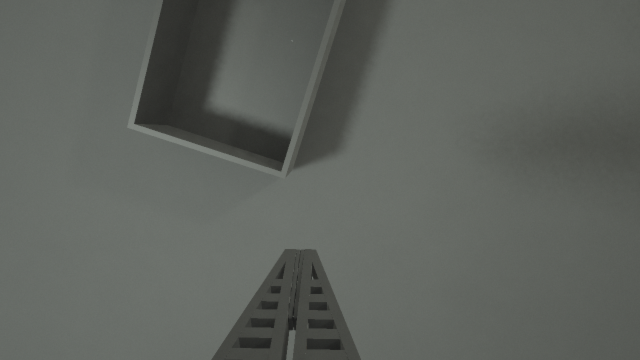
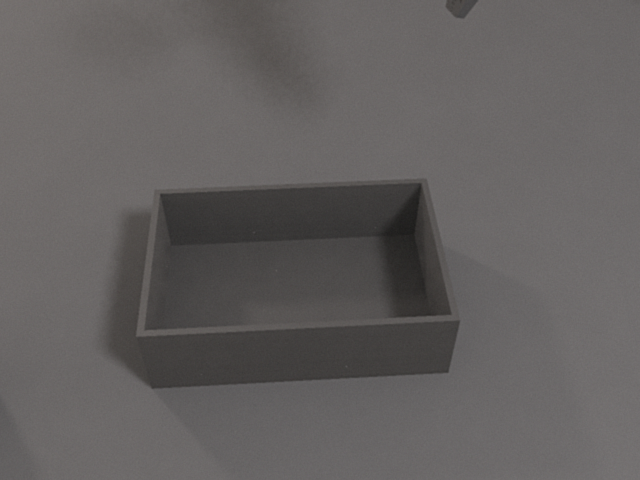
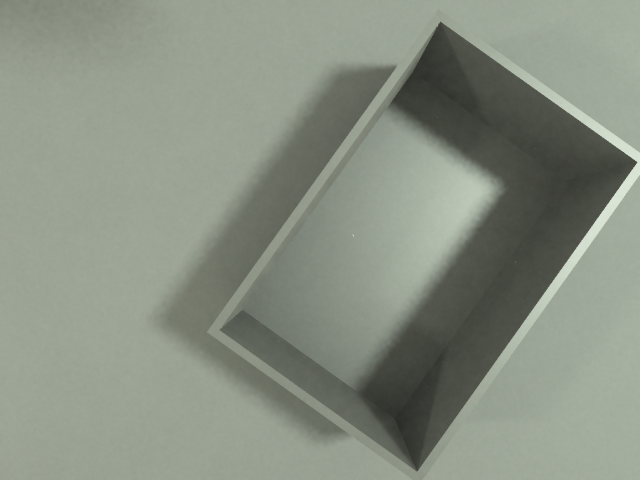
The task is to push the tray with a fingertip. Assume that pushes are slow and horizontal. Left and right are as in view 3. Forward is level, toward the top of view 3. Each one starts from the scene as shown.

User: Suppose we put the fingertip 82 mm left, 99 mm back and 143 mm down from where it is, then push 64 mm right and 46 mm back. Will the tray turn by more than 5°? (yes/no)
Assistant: yes

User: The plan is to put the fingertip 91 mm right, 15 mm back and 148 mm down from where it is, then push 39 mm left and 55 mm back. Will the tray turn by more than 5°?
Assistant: No.

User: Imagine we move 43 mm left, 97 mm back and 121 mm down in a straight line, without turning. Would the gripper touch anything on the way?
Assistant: Yes.

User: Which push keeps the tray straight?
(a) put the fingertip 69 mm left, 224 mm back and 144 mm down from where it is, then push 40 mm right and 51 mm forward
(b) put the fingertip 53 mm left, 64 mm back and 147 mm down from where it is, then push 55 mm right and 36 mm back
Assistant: (a)

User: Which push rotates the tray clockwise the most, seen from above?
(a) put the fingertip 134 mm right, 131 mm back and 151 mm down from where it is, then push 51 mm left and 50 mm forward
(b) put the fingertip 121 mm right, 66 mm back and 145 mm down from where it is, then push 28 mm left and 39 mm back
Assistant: (b)

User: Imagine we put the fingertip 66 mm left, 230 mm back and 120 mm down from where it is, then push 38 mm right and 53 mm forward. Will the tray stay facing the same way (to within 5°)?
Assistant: Yes

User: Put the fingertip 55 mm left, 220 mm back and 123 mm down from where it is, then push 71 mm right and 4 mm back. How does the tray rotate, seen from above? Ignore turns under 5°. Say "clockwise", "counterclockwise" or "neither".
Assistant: counterclockwise

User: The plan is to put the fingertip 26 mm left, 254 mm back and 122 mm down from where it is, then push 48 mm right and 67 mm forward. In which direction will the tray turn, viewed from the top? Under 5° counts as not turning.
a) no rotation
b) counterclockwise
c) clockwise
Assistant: b

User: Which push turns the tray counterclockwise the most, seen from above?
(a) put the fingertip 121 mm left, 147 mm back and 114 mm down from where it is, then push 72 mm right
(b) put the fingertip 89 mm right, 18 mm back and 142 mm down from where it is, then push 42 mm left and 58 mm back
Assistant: (a)
